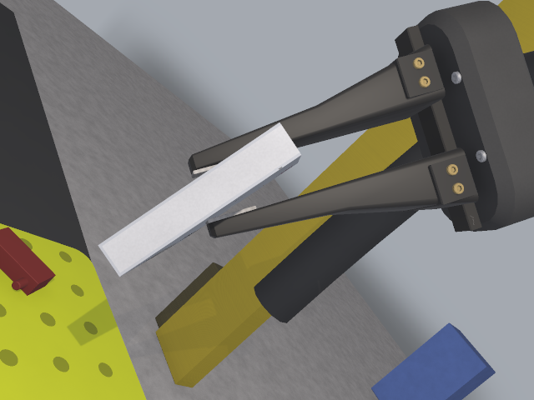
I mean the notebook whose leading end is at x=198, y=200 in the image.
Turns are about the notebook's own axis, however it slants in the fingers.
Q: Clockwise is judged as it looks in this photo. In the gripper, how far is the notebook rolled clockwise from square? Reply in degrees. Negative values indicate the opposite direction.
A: -16.6

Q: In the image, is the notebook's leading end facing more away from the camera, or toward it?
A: toward
